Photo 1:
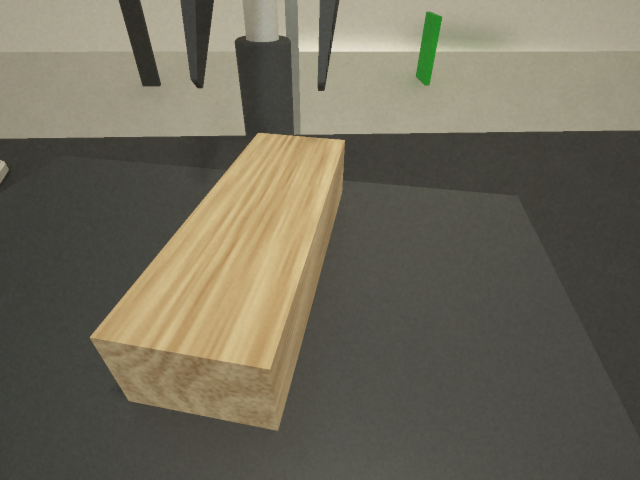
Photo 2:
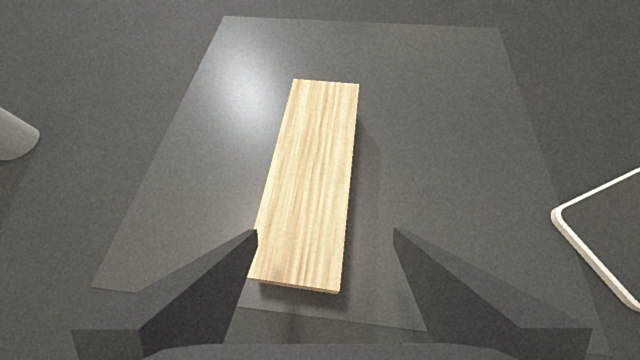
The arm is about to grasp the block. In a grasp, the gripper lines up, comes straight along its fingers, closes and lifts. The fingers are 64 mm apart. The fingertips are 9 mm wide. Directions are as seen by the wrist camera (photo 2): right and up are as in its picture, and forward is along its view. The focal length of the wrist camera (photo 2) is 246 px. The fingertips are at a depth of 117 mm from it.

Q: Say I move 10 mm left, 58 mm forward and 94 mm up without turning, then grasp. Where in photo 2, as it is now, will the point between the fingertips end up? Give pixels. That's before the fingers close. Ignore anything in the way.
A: [308, 84]

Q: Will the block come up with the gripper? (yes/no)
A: no

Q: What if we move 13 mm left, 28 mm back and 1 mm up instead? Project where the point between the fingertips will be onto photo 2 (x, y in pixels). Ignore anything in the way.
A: [290, 250]

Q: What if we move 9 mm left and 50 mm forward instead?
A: [309, 219]

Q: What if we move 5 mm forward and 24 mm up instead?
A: [325, 185]

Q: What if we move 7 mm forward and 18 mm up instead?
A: [324, 196]

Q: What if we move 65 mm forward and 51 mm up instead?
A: [323, 147]

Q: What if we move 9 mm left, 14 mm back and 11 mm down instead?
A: [305, 270]

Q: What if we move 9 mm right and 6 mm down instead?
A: [345, 249]
